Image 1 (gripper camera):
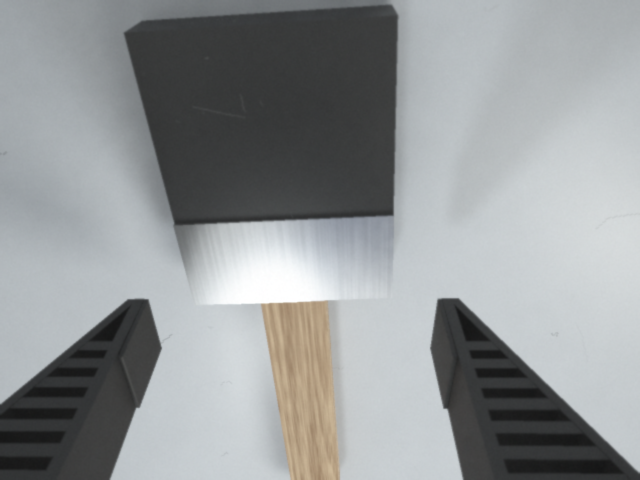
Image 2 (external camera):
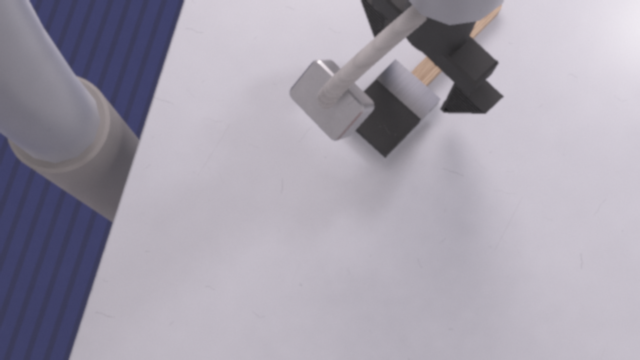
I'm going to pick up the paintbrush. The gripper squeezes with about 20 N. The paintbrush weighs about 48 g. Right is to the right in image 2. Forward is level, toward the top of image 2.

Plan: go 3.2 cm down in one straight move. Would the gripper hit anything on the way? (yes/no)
yes
